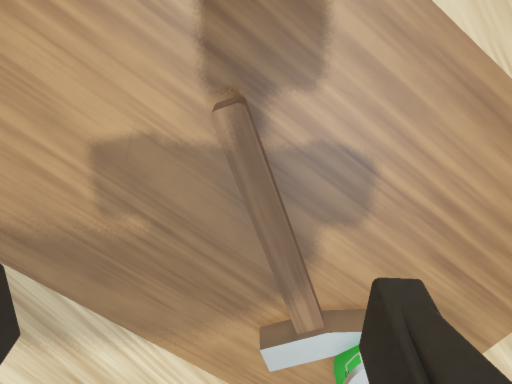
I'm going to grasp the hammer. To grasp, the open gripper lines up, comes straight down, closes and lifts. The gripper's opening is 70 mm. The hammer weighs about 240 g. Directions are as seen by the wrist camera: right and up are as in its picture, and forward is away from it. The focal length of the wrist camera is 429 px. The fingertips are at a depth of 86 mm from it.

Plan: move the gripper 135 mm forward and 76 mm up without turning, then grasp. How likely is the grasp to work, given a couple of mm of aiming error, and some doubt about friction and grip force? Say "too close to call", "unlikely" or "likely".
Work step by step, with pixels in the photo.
Open fingertips: (162, 85) and (298, 92)
Their height above the table: 5 mm
Way in: clear.
The fingers overlap it by 11 mm from their tips.
They meet a corner or a slope.
That's too steep for friction to hold.
Answer: unlikely
